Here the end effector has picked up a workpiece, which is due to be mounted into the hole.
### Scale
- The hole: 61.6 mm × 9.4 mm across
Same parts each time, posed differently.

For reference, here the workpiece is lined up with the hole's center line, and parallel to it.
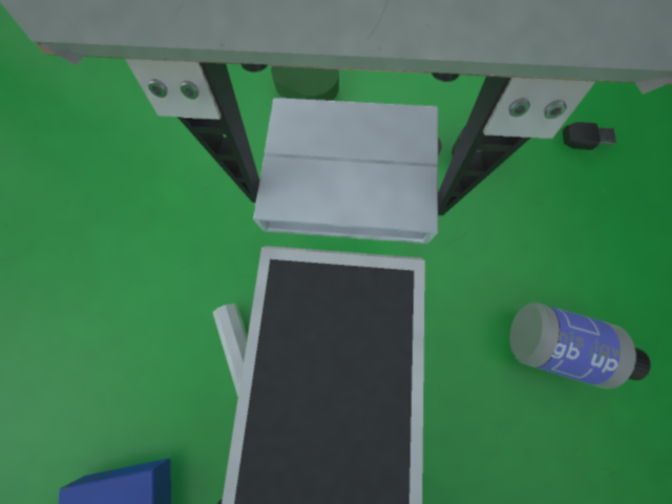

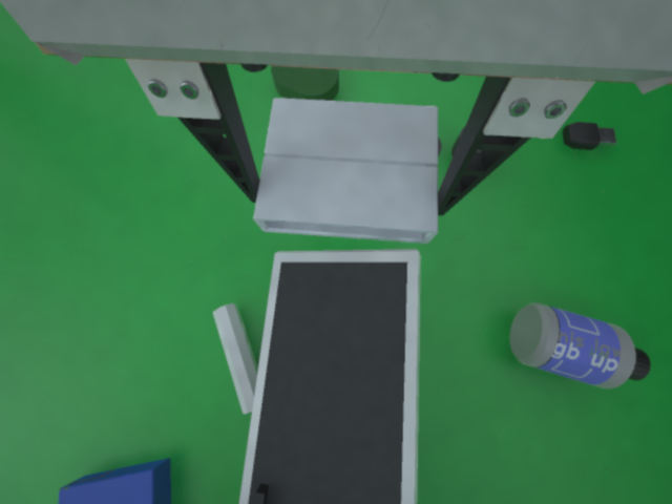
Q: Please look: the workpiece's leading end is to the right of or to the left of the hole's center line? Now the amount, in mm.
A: 0.3 mm right

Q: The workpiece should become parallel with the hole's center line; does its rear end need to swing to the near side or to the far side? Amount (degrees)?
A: 0 deg
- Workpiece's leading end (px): (343,252)
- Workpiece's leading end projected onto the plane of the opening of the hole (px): (344,237)
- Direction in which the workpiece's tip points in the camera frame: [0.09, -0.96, 0.25]

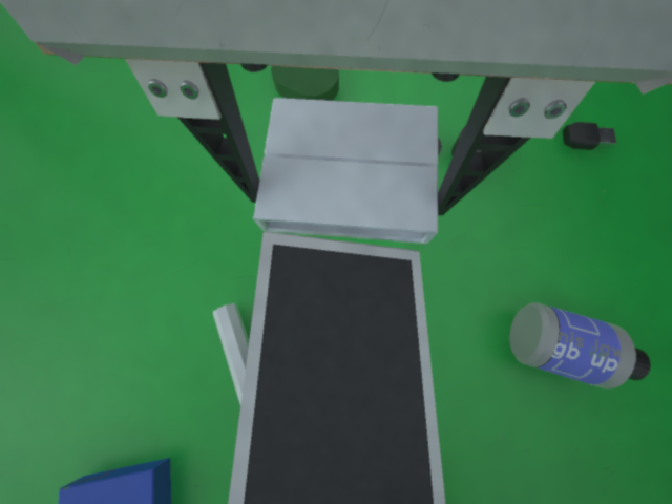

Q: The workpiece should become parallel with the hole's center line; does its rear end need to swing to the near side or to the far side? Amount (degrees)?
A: 9 deg to the far side
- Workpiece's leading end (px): (343,244)
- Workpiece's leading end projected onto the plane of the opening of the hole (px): (344,232)
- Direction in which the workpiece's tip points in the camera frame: [0.02, -0.92, 0.40]

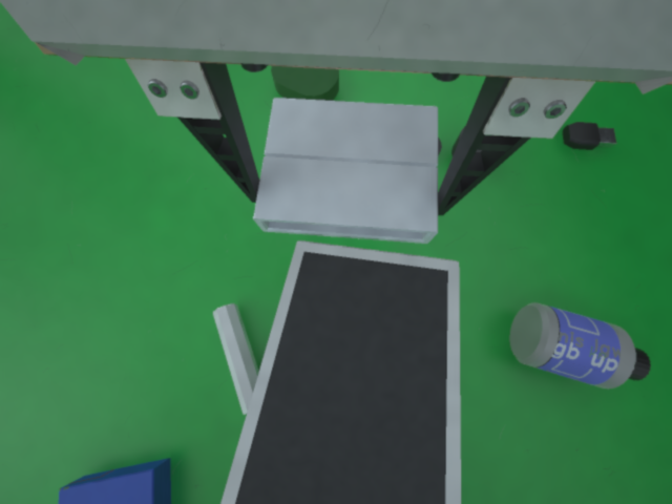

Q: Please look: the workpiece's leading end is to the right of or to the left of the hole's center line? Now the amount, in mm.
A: 12.2 mm right

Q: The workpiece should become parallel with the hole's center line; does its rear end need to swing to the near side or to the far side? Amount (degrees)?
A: 14 deg to the far side
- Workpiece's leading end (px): (374,253)
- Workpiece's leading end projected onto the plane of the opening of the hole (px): (375,235)
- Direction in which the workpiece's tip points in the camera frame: [0.19, -0.87, 0.47]

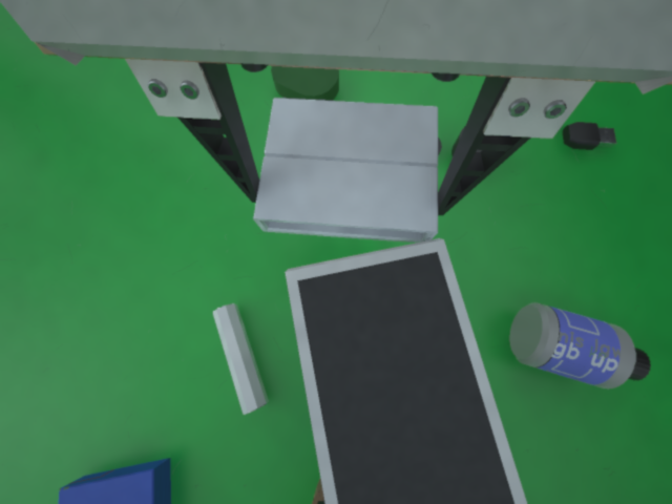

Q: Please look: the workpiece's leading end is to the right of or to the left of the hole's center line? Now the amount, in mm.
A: 8.2 mm right

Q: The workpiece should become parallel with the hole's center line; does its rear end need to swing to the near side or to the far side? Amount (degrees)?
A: 1 deg to the near side
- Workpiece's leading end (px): (364,255)
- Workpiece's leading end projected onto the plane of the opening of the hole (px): (365,233)
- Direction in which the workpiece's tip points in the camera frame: [-0.21, -0.95, 0.24]

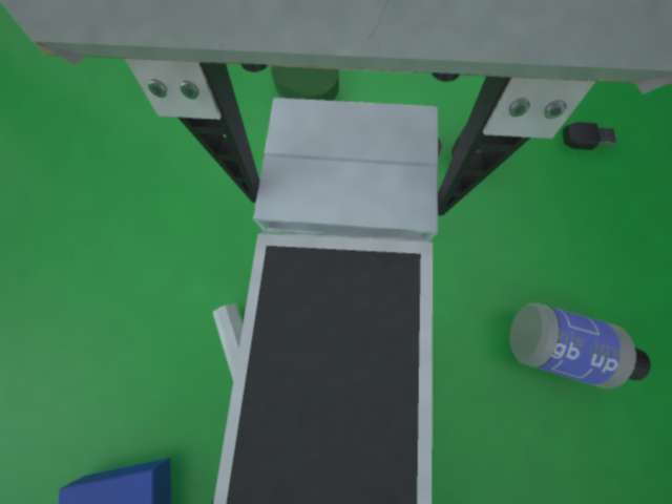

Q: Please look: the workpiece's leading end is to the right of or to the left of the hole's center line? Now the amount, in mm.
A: 0.3 mm left

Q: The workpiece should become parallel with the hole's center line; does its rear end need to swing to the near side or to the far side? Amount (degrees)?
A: 0 deg
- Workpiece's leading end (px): (343,238)
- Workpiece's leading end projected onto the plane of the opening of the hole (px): (344,223)
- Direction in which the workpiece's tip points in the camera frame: [0.09, -0.96, 0.26]

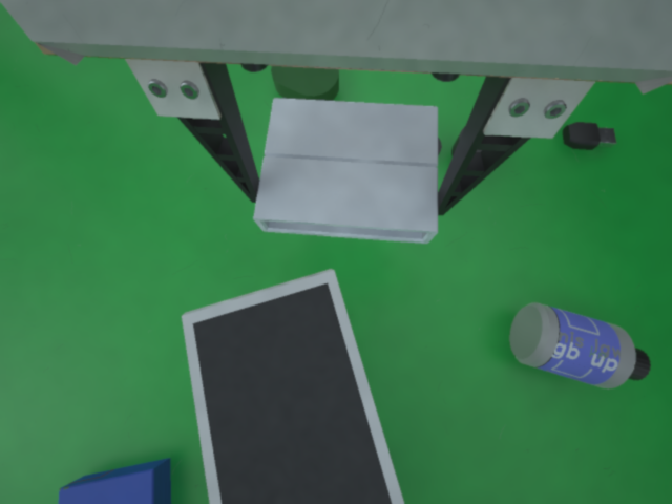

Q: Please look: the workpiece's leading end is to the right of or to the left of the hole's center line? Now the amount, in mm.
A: 29.2 mm left

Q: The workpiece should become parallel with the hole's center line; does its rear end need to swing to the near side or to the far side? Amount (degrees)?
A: 4 deg to the far side
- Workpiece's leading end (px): (260,291)
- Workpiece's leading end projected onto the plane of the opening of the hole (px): (269,231)
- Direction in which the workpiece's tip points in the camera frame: [-0.28, -0.92, 0.26]

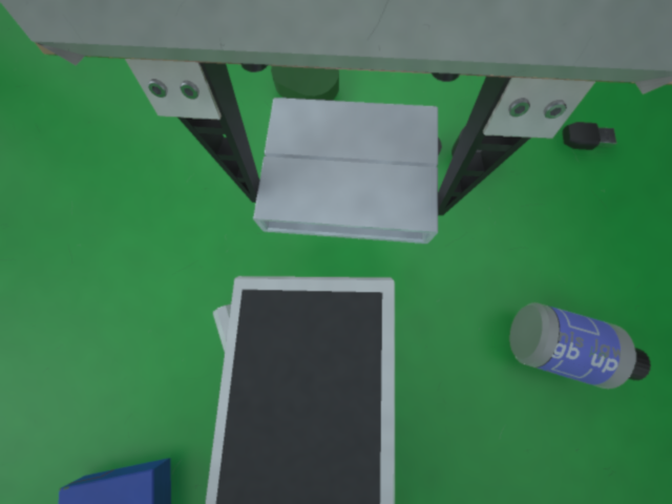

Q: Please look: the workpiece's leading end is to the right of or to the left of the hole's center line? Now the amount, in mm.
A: 10.3 mm left

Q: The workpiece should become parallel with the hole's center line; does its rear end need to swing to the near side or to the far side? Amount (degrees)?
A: 1 deg to the near side
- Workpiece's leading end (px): (312,278)
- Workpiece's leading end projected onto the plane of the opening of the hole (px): (317,229)
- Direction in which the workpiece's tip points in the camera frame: [0.05, -0.97, 0.24]
